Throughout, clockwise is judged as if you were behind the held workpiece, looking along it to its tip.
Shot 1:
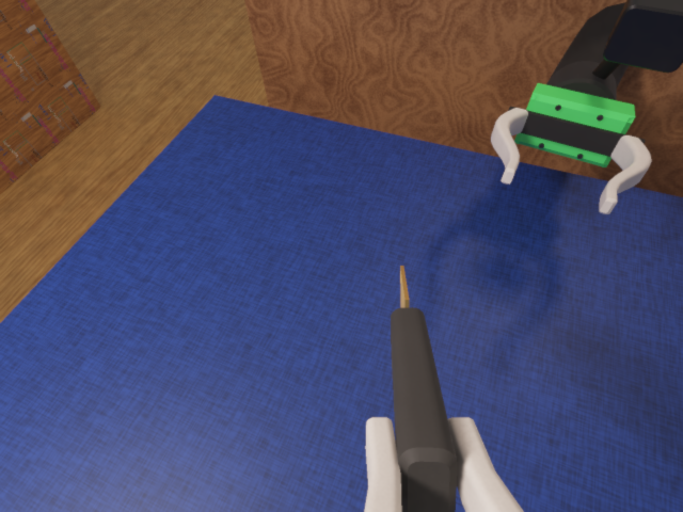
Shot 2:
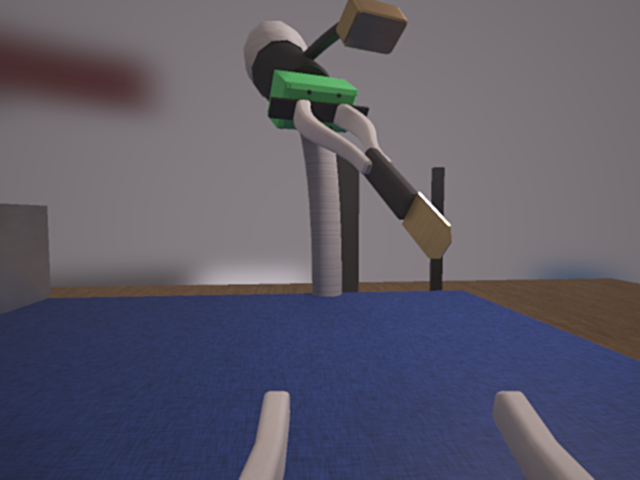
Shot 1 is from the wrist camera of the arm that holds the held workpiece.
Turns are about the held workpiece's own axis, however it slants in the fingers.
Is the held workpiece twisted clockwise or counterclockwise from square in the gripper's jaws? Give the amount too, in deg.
Counterclockwise, 3°
